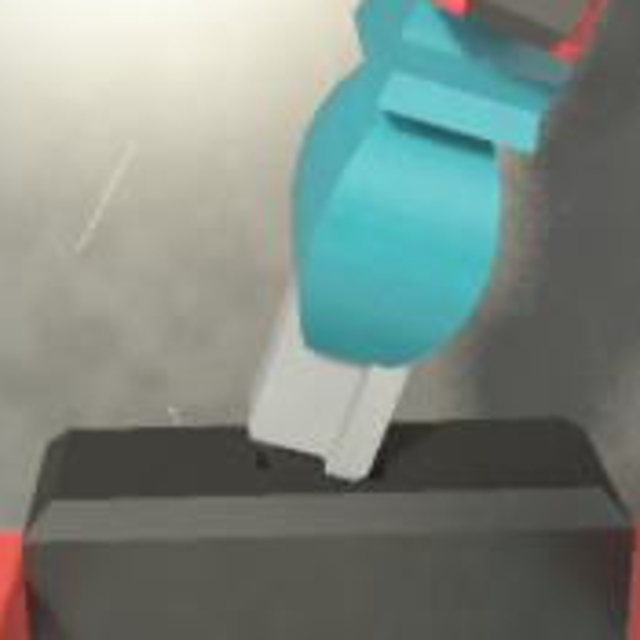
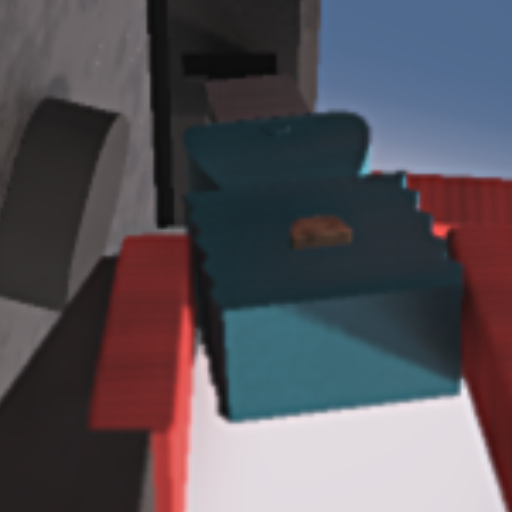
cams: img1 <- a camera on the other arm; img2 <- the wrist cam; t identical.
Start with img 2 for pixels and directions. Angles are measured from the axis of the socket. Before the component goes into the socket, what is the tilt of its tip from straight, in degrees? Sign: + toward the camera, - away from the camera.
-18°
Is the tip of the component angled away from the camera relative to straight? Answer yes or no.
yes
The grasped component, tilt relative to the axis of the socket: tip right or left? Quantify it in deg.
8 degrees left
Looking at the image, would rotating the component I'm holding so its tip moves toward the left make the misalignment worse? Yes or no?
Yes
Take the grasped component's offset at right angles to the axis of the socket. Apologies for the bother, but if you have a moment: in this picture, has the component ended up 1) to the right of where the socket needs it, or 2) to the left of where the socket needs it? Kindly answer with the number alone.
1
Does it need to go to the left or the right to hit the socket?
left
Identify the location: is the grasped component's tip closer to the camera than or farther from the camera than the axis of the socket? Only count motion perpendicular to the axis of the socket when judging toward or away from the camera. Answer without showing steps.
Farther
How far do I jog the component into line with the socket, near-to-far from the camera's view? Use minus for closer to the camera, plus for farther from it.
-2 mm
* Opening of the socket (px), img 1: (319, 454)
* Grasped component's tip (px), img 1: (301, 439)
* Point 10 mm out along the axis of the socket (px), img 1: (319, 341)
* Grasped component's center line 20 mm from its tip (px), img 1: (382, 223)
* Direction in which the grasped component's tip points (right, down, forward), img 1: [-0.30, 0.83, 0.48]
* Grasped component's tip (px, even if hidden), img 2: (247, 114)
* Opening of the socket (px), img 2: (229, 90)
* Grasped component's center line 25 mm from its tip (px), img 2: (285, 207)
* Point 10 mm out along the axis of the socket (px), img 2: (229, 148)
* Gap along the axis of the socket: 2 mm
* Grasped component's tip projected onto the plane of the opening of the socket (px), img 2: (247, 101)
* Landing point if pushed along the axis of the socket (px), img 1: (301, 464)
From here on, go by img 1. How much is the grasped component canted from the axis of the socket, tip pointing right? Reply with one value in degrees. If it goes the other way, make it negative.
-19
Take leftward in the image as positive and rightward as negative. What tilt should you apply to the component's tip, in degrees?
-19°
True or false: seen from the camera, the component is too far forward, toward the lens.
True
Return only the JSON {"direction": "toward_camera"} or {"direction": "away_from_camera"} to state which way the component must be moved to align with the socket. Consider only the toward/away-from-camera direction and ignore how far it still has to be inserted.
{"direction": "away_from_camera"}
